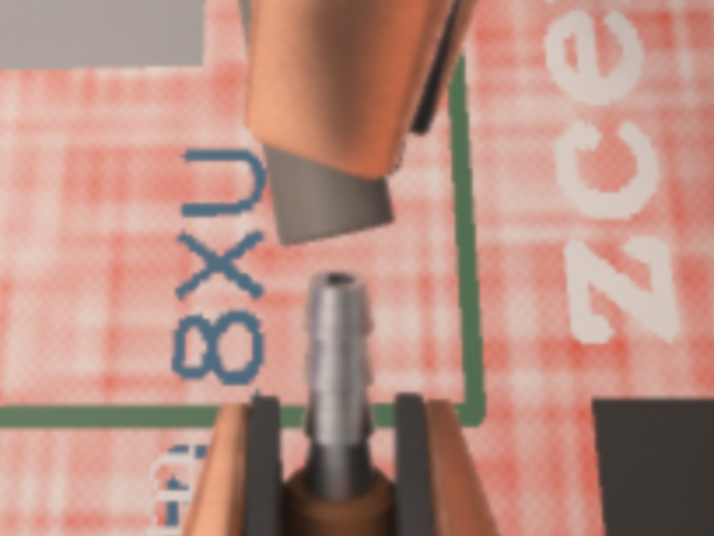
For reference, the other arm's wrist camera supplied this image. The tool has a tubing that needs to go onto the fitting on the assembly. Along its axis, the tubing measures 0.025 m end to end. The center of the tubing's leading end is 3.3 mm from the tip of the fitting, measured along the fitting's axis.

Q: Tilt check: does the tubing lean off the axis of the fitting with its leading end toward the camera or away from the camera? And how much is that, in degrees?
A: toward, 17°
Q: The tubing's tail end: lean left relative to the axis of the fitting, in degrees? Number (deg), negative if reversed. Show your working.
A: Leading end at [337, 235]
10 mm back along its center line: [313, 105]
If it were straight, that would be at [337, 104]
The difference has a component of 23.6 px left
At about 12.3 px/mm, that's 23.6 / 12.3 = 1.9 mm
Its tail end leans asin(1.9 / 10) = 11° that way, so its leading end points right
=> 11
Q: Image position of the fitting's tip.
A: [337, 279]
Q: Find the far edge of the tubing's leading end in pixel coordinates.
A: [341, 235]
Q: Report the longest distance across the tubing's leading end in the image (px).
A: 119 px
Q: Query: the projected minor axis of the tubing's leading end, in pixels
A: 3 px
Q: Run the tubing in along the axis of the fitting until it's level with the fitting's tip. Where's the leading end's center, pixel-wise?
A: [338, 278]
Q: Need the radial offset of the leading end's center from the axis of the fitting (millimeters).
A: 0.1 mm
